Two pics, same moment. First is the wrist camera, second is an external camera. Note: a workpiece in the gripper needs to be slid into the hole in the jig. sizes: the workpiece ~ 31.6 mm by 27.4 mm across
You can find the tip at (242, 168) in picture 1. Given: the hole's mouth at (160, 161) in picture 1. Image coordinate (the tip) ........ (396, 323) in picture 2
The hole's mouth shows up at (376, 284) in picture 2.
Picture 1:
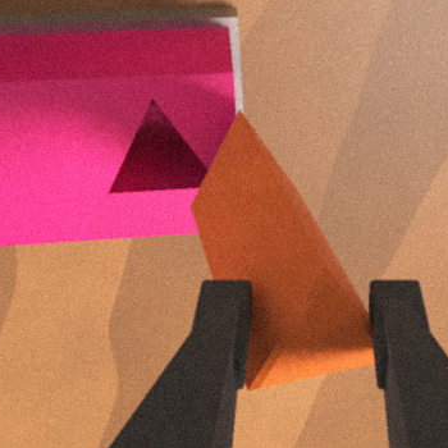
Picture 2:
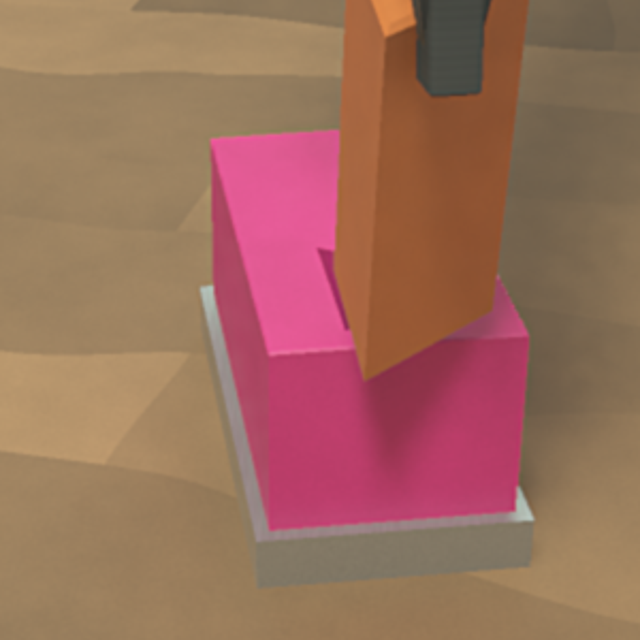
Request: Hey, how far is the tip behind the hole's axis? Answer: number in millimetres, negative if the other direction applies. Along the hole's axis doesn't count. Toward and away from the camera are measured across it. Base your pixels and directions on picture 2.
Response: -22.4
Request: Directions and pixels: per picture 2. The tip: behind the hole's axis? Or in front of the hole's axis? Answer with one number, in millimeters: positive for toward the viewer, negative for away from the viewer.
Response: 22.4
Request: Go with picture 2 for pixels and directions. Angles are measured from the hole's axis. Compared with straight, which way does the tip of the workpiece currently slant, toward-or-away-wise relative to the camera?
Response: Away from the camera
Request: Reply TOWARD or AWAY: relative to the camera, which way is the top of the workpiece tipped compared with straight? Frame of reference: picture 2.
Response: TOWARD
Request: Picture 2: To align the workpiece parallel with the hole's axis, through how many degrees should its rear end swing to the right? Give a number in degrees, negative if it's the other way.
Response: -1
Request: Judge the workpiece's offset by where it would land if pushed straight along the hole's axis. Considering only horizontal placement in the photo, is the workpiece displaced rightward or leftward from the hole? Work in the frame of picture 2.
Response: It's displaced rightward.
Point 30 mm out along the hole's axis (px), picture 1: (154, 215)
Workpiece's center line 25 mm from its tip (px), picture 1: (263, 212)
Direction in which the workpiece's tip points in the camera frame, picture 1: [-0.29, -0.54, 0.79]
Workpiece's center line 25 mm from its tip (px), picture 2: (403, 220)
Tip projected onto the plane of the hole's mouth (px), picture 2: (395, 346)
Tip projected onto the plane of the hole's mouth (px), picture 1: (241, 160)
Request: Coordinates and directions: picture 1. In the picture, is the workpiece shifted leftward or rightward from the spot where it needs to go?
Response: It's shifted rightward.
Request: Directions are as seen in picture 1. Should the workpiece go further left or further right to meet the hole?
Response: left
